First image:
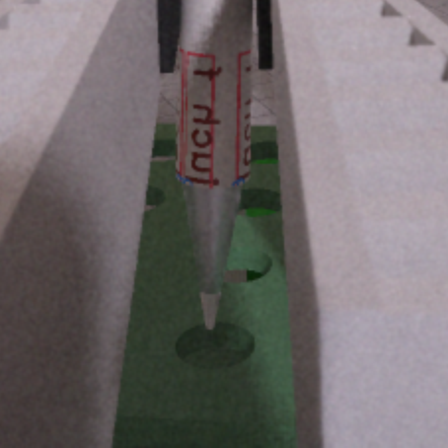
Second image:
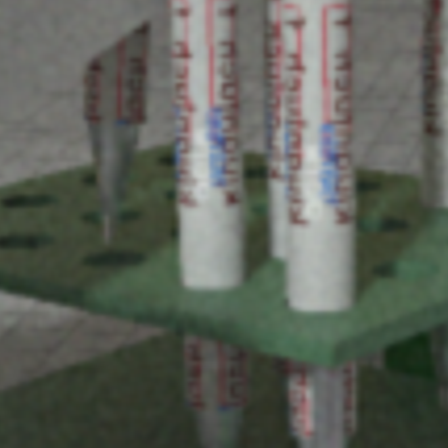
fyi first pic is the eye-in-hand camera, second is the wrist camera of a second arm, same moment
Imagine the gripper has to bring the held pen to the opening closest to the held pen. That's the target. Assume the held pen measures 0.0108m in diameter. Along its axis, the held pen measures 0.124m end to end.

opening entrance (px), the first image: [215, 344]
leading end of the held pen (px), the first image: [209, 327]
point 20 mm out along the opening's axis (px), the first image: [210, 208]
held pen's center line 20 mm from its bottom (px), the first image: [212, 185]
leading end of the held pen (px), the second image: [109, 244]
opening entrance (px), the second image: [115, 259]
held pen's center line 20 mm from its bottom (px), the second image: [114, 129]
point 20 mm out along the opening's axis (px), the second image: [109, 146]
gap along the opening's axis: 2.8 mm
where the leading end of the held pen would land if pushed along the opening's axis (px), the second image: [110, 259]
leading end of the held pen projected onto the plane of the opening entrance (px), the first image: [210, 346]

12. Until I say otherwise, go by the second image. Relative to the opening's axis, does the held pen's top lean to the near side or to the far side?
far side

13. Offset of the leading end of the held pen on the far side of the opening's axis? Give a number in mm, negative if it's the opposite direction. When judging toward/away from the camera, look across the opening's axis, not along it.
0.1

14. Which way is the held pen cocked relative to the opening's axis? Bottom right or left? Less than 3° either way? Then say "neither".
left
